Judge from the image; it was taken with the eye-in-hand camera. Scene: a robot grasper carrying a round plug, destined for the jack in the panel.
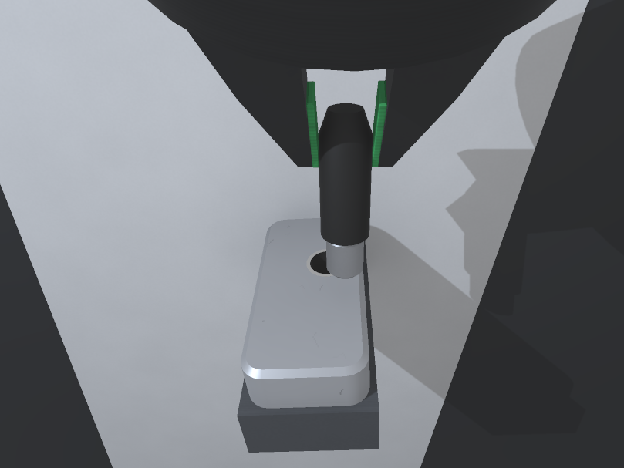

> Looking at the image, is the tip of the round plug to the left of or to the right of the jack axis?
Right
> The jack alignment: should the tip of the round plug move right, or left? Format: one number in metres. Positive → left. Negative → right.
0.006
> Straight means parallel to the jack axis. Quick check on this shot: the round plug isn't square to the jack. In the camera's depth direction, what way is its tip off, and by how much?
Toward the camera, 6.4°
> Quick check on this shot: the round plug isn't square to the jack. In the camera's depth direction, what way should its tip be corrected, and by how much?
Away from the camera, 6.4°
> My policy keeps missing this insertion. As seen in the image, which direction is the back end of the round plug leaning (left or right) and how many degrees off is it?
Right, 3.3 degrees
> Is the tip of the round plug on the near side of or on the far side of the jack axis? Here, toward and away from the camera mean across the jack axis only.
Near side
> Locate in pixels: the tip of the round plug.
(344, 271)
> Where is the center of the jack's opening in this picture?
(327, 262)
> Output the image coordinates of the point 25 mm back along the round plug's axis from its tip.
(345, 199)
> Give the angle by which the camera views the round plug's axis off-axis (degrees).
54.1°
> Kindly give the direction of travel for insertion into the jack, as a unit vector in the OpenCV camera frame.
[0.06, 0.82, 0.57]
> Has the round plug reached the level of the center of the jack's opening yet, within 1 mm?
No
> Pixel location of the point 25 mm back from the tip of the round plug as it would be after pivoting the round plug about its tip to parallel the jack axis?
(340, 204)
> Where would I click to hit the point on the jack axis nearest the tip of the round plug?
(325, 243)
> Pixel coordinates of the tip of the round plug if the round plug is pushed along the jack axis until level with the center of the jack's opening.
(346, 291)
